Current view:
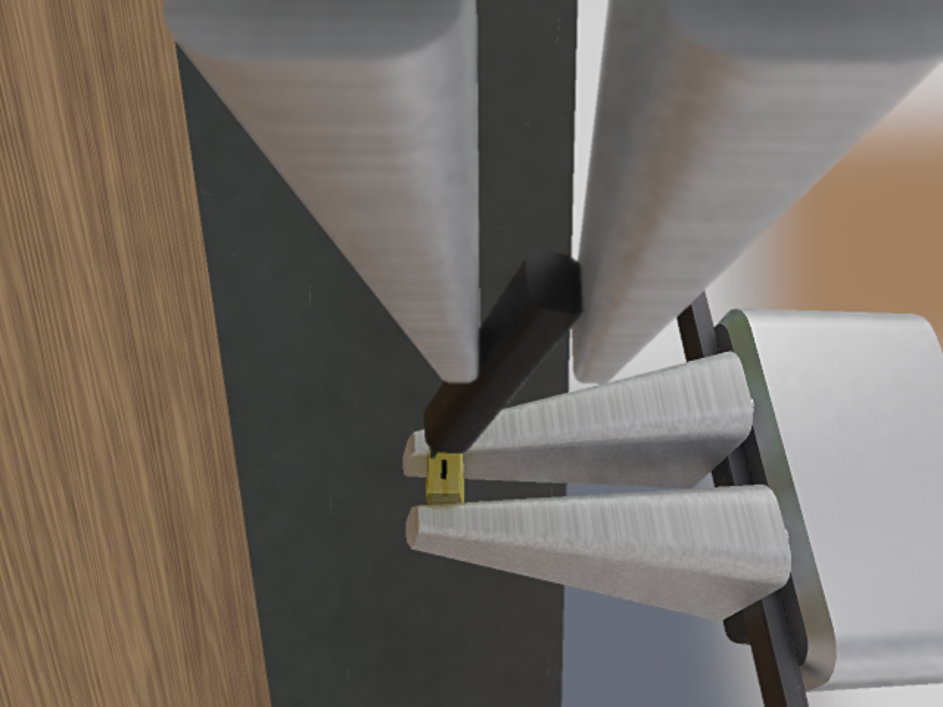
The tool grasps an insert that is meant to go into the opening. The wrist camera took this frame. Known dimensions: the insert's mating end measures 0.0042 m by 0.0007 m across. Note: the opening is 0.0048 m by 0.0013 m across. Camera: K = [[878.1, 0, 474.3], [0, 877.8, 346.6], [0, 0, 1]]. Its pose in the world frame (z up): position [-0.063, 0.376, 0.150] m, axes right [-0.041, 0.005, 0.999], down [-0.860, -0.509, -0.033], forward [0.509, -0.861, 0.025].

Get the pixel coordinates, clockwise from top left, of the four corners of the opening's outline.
[441, 459], [447, 459], [446, 479], [440, 479]

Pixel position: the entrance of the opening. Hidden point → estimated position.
[444, 469]

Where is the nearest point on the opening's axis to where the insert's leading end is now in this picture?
[439, 430]

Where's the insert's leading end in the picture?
[431, 449]

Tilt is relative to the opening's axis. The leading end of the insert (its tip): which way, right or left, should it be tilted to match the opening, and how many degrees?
Right, 20°

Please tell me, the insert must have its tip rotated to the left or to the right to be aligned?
To the right.

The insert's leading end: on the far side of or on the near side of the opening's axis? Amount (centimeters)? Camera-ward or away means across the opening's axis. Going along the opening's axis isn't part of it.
near side, 0.39 cm

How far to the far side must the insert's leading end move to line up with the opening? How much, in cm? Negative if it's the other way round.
+0.39

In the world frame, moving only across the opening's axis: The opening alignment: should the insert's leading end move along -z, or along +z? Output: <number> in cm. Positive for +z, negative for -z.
+0.17

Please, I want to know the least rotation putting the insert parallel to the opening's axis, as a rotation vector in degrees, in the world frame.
[-20, 0, 0]

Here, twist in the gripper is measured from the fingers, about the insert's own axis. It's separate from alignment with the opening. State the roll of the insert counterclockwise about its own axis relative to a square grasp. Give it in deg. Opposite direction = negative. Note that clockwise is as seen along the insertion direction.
+6

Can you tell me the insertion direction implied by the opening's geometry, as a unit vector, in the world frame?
[0.00, -1.00, 0.02]

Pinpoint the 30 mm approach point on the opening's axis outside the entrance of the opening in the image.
[437, 409]

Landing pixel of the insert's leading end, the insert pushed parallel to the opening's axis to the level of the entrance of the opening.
[436, 486]

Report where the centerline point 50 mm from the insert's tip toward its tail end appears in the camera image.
[525, 323]

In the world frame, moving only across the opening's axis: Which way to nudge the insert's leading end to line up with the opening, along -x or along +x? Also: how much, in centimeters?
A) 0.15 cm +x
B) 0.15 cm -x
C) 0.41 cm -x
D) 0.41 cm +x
D

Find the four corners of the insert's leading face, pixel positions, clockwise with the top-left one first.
[429, 440], [432, 440], [433, 459], [430, 459]
